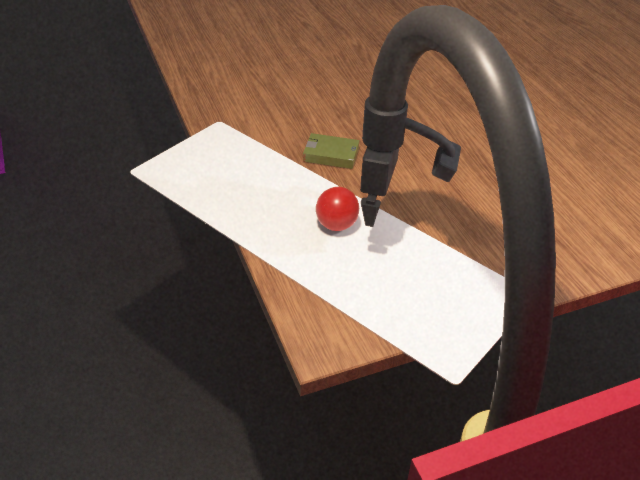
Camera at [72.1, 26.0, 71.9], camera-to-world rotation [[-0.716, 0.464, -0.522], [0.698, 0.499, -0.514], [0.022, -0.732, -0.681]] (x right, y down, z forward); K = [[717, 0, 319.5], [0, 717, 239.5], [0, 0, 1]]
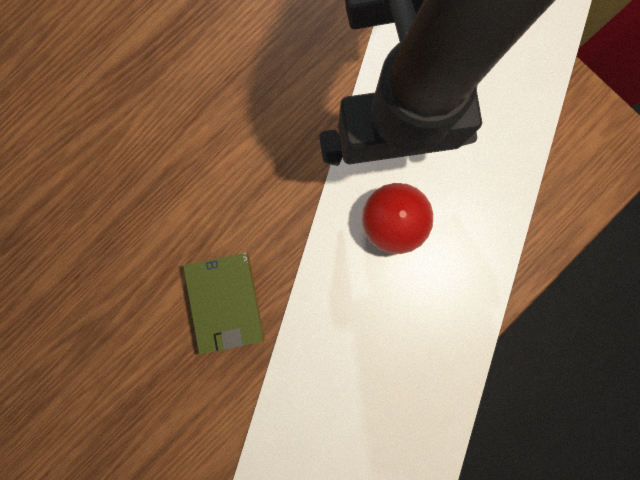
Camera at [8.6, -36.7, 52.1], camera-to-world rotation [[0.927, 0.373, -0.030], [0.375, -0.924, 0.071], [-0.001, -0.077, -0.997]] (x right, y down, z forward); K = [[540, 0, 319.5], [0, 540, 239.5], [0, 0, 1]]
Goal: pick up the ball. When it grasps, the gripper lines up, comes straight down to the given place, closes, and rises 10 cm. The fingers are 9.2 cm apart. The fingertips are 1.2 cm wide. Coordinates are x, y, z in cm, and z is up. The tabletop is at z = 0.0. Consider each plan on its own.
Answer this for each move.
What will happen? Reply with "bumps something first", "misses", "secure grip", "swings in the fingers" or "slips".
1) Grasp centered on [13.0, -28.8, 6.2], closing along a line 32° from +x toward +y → slips
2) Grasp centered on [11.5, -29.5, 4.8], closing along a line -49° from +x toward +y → slips
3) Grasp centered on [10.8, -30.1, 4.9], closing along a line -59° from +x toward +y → slips
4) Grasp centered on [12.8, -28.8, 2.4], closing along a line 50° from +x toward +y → secure grip
